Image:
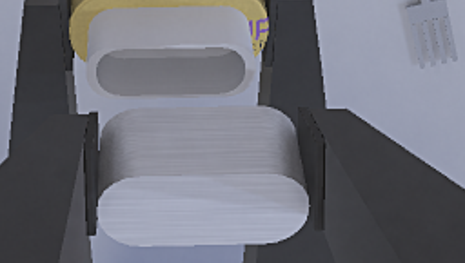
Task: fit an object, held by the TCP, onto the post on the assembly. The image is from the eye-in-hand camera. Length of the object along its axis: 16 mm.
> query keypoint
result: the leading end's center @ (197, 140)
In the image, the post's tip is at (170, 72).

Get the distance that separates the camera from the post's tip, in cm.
17.8 cm
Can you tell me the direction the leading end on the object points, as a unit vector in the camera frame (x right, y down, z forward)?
[-0.01, -0.58, 0.82]
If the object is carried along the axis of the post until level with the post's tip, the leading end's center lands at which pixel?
(194, 101)
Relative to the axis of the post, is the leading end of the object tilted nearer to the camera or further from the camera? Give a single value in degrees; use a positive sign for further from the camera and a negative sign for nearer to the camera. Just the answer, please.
0
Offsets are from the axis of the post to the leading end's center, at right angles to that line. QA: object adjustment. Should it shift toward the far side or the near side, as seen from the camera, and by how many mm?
Near side, 6.4 mm
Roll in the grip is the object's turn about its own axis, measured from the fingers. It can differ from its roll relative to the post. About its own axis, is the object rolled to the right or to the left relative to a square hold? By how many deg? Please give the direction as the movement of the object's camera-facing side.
0°
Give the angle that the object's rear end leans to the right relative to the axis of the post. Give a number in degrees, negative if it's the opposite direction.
0
